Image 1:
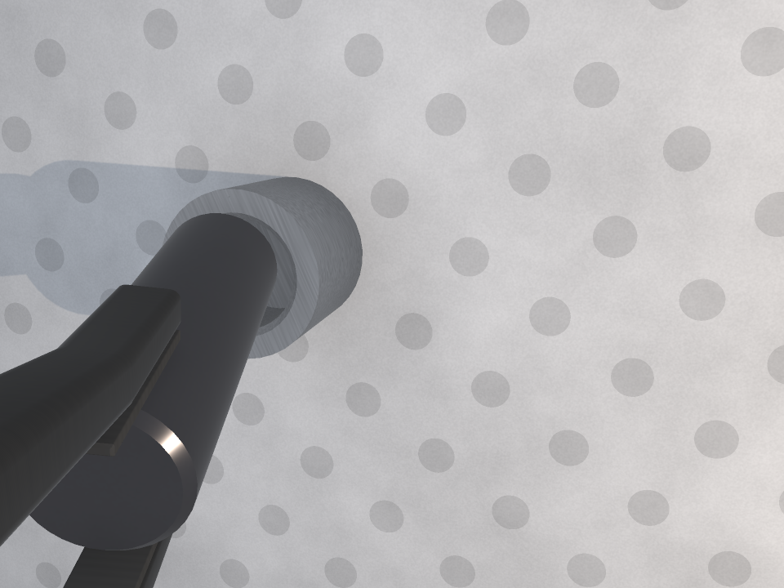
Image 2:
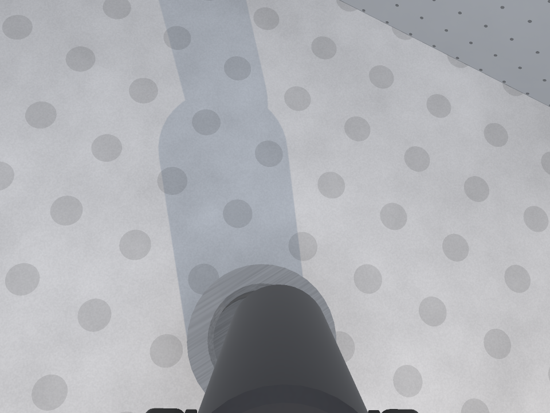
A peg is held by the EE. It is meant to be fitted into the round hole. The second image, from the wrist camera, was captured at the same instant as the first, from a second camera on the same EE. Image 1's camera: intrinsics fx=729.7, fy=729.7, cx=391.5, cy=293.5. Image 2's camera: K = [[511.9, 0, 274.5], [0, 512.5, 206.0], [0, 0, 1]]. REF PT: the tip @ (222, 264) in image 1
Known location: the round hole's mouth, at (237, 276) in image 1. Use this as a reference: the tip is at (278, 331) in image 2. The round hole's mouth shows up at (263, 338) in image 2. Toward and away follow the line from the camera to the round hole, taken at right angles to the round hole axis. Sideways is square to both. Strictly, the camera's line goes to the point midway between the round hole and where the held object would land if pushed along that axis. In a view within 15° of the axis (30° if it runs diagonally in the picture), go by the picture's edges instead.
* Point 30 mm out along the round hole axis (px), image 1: (184, 300)
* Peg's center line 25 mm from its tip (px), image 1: (201, 301)
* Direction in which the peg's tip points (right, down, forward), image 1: [0.00, -0.41, 0.91]
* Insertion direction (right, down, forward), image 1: [0.26, -0.23, 0.94]
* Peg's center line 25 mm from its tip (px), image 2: (279, 353)
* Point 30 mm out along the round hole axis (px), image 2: (276, 336)
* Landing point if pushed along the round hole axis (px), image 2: (276, 332)
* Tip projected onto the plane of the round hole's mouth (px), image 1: (232, 260)
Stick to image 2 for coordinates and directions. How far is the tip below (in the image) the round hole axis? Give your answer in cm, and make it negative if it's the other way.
-0.2
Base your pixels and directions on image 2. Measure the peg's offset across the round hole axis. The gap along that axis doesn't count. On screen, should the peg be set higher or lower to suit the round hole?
lower
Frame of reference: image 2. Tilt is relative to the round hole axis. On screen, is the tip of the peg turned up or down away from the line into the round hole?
up
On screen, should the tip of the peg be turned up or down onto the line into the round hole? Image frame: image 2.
down
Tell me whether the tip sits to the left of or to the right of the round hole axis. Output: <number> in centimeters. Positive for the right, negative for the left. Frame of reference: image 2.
0.4
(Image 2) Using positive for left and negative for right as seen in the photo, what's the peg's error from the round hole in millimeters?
-4 mm
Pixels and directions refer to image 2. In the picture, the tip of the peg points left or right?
right
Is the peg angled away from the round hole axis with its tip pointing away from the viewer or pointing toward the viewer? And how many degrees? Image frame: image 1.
Away, 9°
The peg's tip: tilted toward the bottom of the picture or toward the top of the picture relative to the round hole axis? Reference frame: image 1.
Up
